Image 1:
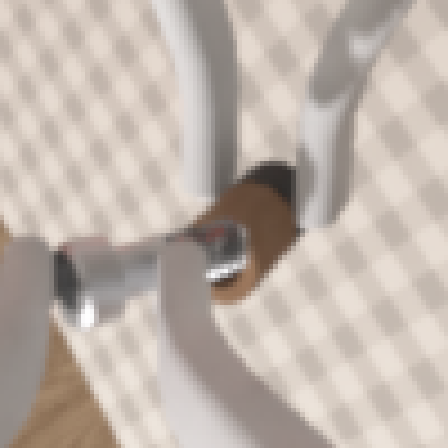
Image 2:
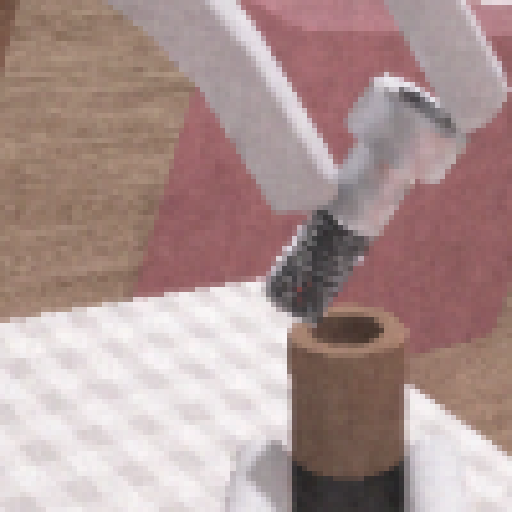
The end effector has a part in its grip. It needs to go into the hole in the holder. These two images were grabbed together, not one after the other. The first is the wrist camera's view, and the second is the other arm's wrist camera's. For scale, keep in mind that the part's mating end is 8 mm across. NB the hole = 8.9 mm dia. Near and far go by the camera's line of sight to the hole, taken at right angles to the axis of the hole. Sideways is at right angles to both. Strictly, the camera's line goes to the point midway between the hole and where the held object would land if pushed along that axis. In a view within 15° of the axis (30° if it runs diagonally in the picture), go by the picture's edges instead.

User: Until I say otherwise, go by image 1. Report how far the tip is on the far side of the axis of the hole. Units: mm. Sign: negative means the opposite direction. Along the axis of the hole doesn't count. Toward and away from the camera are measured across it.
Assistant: -10.8
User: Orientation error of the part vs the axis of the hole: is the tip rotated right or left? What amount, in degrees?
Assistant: Right, 25.2 deg
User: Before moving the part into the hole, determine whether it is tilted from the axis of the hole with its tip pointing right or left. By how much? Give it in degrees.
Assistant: Right, 25.2 deg
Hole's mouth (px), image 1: [215, 262]
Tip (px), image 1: [235, 242]
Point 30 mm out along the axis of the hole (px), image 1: [124, 355]
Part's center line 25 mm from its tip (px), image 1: [85, 283]
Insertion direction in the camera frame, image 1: [0.48, -0.21, 0.85]
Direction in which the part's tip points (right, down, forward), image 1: [0.87, -0.11, 0.47]
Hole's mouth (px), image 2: [346, 329]
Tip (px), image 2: [290, 304]
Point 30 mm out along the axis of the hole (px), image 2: [344, 93]
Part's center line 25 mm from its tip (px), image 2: [409, 125]
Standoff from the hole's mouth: 7.7 mm
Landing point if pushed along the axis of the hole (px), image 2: [291, 364]
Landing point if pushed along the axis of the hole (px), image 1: [255, 222]
